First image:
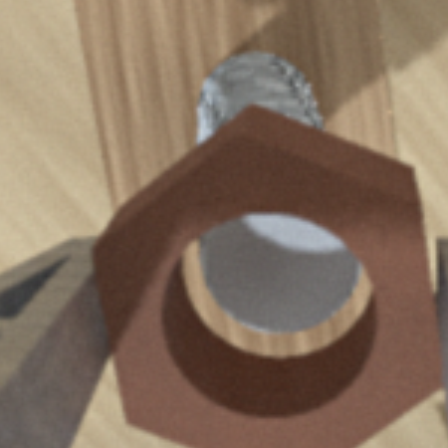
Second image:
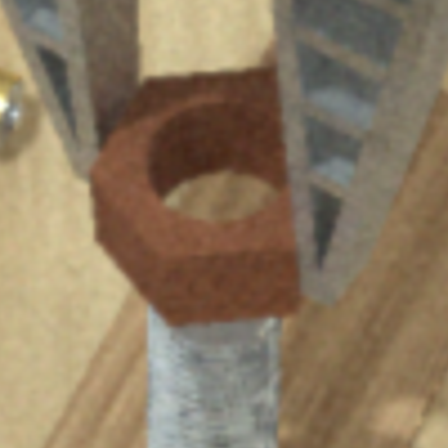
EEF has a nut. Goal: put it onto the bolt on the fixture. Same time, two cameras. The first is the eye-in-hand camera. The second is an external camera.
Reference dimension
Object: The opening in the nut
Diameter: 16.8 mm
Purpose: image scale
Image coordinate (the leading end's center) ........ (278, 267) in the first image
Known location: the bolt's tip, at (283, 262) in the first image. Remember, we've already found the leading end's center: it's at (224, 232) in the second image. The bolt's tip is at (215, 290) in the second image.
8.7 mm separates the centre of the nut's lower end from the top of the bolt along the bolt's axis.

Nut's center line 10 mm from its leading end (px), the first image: (271, 304)
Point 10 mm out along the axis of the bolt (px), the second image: (216, 250)
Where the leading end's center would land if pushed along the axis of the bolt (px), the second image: (223, 267)

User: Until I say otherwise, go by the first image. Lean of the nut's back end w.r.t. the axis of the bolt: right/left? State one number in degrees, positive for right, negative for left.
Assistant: -6
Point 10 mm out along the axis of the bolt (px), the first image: (291, 305)
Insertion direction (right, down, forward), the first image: [-0.10, -0.31, 0.94]

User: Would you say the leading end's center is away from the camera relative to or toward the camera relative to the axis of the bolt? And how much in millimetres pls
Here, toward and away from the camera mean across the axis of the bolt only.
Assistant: Toward, 3.2 mm

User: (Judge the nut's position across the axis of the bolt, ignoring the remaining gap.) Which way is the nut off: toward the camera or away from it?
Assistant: Toward the camera, 3.2 mm.

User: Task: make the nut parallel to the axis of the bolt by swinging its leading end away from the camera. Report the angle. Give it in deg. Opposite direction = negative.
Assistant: -6
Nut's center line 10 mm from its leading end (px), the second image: (220, 180)
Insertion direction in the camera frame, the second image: [-0.05, 0.45, 0.89]
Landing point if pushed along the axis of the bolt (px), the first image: (272, 232)
